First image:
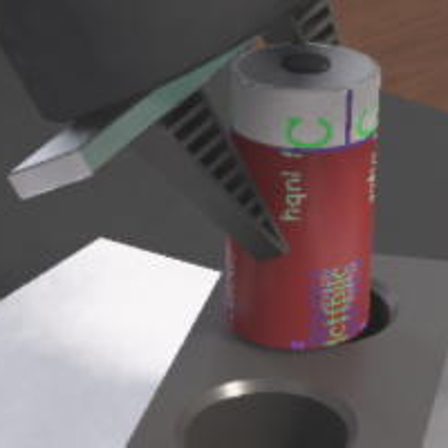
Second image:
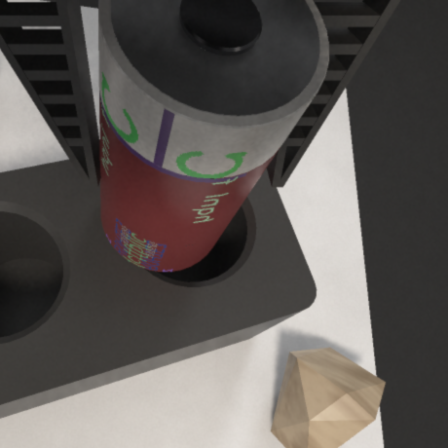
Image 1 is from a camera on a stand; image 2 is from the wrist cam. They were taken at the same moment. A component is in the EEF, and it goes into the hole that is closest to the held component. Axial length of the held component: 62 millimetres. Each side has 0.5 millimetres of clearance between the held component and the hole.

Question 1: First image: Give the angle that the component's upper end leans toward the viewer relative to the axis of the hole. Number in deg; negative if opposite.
-2
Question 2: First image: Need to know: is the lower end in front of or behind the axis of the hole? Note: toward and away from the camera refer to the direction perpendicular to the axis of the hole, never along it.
in front
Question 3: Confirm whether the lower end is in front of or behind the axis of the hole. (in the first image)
in front
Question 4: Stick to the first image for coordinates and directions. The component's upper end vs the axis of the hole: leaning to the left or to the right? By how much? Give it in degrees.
right, 1°
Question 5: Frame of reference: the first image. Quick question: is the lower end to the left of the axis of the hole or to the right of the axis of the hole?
left
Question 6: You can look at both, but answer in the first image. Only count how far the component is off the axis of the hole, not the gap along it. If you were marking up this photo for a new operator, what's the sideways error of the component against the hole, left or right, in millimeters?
Left, 5 mm
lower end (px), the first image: (297, 316)
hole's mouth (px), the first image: (318, 305)
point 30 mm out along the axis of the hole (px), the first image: (321, 187)
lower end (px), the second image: (161, 215)
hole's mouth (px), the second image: (190, 221)
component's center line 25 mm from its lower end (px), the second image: (176, 165)
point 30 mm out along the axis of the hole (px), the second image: (213, 161)
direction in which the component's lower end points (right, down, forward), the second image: [-0.18, 0.26, 0.95]
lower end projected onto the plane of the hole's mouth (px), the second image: (161, 216)
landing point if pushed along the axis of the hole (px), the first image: (296, 318)
